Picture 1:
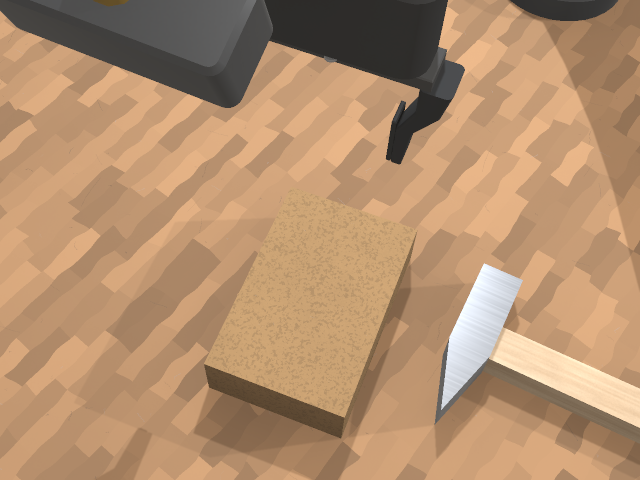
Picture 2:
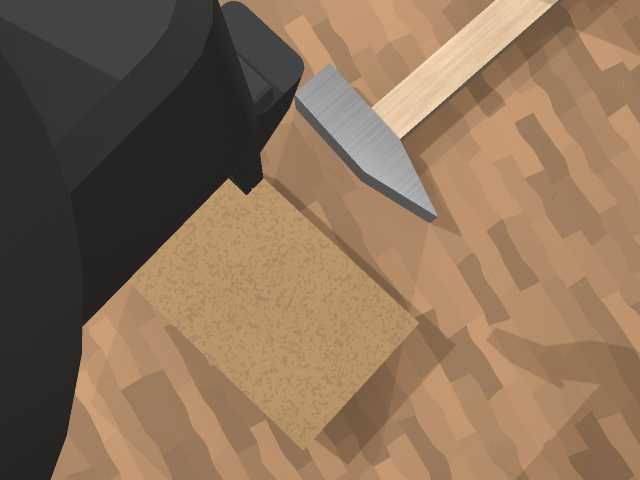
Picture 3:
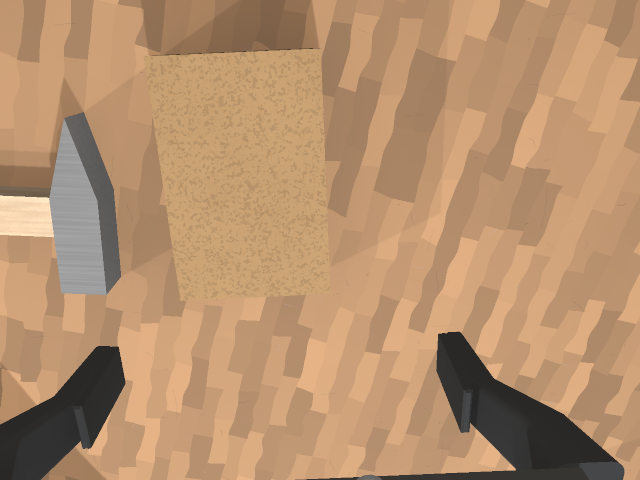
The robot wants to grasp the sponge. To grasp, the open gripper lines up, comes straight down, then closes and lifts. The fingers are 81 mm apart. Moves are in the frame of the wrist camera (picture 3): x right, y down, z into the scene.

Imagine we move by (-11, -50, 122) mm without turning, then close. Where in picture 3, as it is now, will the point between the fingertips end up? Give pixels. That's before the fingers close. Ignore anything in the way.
(276, 199)

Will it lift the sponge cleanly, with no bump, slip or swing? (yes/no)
no

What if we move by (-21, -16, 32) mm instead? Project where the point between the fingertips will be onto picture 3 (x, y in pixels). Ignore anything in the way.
(223, 285)

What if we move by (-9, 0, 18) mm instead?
(253, 344)

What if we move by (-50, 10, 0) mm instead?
(88, 397)

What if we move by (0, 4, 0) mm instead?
(280, 375)
